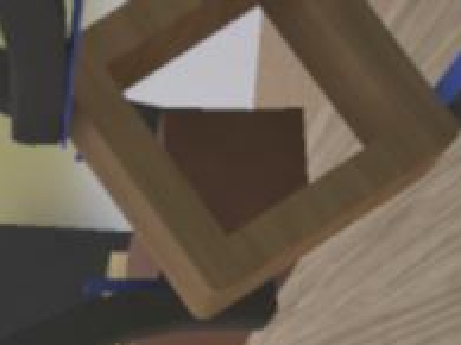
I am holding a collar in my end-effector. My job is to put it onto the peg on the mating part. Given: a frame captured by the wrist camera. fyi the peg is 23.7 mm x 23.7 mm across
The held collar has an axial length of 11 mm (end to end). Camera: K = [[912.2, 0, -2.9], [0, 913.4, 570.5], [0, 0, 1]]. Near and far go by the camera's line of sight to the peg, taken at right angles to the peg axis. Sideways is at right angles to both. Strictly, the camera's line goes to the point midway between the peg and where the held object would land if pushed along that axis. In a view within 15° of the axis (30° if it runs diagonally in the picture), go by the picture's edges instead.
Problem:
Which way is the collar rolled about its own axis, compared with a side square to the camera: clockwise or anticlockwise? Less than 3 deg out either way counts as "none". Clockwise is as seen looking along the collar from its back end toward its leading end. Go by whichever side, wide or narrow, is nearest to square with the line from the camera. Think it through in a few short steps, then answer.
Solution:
Across its leading end, its midline runs from (154, 25) to (316, 248)
Square to the camera, that would run from (105, 81) to (365, 190)
So it's rolled about 32° clockwise
So: clockwise

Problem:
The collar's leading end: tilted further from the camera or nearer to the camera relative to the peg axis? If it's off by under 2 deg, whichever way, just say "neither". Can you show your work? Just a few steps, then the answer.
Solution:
If it were straight, the collar would be seen about 34° from end-on
It's seen about 33° from end-on
Its back end leans 34 - 33 = 1° nearer to the camera, so its leading end points further from the camera
So: neither

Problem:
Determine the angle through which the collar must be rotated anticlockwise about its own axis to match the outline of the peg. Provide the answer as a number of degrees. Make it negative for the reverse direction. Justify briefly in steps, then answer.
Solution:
Across its leading end, its midline runs from (154, 25) to (316, 248)
Matched to the peg, that would run from (228, 3) to (241, 271)
So it's rolled about 32° anticlockwise
So: -32

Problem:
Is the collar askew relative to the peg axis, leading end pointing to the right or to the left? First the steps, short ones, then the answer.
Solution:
Leading end at (234, 135)
10 mm back along its center line: (252, 96)
If it were straight, that would be at (250, 94)
The difference has a component of 2.3 px to the right
At about 6.87 px/mm, that's 2.3 / 6.87 = 0.3 mm
Its back end leans asin(0.3 / 10) = 2° that way, so its leading end points to the left
So: left

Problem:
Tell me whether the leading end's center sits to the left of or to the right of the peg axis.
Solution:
left

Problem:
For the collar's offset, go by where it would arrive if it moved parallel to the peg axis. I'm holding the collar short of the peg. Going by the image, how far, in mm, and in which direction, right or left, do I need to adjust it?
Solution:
2.7 mm, right

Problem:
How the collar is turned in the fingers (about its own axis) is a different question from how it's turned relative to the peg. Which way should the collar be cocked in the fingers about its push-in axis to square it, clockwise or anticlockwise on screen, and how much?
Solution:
clockwise, 32°
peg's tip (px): (236, 175)
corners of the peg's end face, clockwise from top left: (162, 112), (303, 106), (312, 240), (168, 245)
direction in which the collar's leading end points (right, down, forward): [0.01, 0.09, 1.00]
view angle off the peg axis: 33 deg
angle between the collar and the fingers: 0 deg
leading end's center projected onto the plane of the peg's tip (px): (221, 169)
